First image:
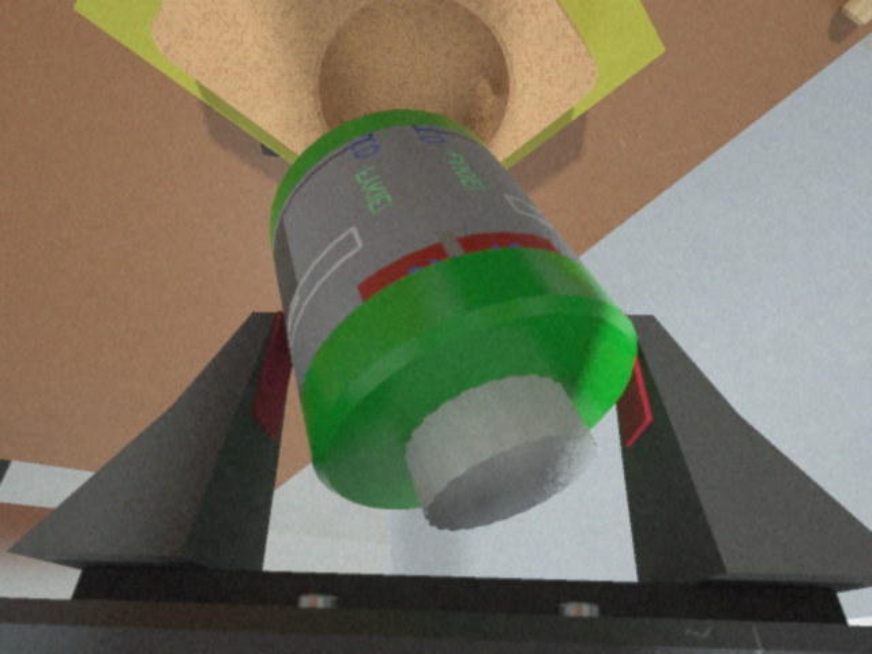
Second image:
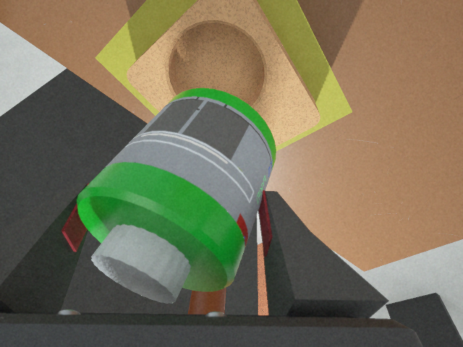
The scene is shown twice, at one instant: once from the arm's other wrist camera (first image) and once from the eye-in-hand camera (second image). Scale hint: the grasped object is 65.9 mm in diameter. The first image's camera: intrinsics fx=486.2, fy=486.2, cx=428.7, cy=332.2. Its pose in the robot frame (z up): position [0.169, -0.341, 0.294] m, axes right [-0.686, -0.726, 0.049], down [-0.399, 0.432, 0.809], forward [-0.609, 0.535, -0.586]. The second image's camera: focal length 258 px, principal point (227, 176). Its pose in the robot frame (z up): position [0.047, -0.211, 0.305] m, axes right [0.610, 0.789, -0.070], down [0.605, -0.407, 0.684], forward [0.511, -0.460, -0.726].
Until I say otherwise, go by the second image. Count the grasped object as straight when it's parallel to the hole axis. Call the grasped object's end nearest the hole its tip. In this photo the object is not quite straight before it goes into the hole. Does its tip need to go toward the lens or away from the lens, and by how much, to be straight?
Away from the lens, 7.0°
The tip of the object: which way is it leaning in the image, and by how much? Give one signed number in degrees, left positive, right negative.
-15.0°
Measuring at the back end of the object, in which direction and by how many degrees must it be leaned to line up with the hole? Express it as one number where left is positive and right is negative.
-15.0°
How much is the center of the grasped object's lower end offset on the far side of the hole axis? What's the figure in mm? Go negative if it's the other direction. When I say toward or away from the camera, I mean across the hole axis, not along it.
+4
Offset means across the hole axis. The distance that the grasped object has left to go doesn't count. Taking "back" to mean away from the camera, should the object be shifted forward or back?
forward
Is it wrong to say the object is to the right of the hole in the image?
No
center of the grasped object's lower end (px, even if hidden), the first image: (390, 224)
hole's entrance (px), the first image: (415, 103)
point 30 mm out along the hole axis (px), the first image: (418, 150)
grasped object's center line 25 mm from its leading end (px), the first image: (417, 282)
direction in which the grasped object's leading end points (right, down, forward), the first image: [-0.32, -0.71, 0.62]
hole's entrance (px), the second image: (215, 78)
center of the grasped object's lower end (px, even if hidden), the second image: (217, 142)
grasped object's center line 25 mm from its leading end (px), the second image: (199, 173)
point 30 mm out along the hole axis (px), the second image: (211, 96)
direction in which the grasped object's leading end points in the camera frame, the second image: [0.34, -0.69, 0.64]
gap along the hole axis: 73 mm
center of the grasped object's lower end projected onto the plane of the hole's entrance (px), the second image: (227, 86)
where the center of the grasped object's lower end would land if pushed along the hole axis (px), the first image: (390, 91)
